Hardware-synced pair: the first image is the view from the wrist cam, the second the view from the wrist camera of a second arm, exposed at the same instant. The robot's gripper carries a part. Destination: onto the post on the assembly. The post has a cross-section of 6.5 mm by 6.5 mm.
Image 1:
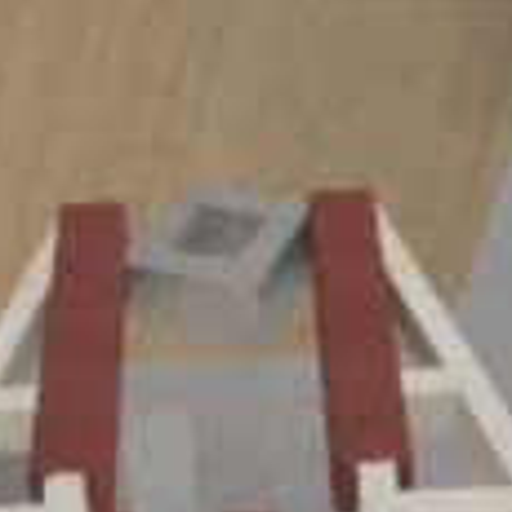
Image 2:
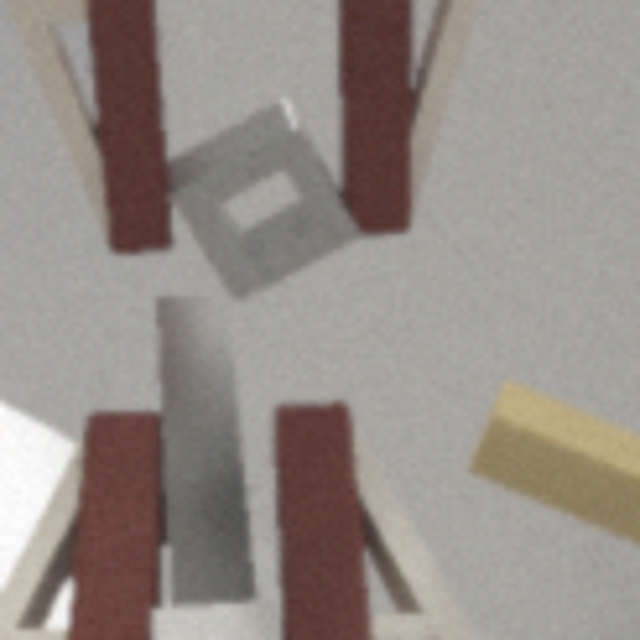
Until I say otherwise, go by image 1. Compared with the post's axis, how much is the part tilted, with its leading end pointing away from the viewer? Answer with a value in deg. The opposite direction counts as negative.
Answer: -3
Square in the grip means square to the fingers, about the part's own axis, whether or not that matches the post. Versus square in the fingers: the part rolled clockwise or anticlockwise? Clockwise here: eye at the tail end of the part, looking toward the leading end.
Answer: Clockwise
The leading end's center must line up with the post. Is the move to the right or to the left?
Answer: Left
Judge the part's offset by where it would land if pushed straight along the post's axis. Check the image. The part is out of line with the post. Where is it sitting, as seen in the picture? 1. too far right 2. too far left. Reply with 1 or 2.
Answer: 1
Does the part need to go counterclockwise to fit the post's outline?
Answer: Yes
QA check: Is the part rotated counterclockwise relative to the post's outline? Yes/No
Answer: No
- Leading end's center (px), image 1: [226, 293]
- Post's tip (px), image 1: [157, 434]
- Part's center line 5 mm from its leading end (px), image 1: [220, 253]
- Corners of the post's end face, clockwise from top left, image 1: [128, 414], [187, 412], [187, 455], [125, 457]
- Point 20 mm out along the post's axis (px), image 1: [143, 292]
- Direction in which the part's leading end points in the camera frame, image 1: [0.14, 0.85, 0.51]
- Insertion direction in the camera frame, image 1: [0.06, 0.83, 0.56]
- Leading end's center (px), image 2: [267, 218]
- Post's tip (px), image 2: [193, 324]
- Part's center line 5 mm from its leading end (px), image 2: [260, 196]
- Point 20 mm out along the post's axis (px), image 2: [184, 216]
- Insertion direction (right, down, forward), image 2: [0.06, 0.58, -0.82]
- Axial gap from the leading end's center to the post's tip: 19.2 mm
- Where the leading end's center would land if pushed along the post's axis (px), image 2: [281, 322]
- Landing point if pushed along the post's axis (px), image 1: [234, 429]
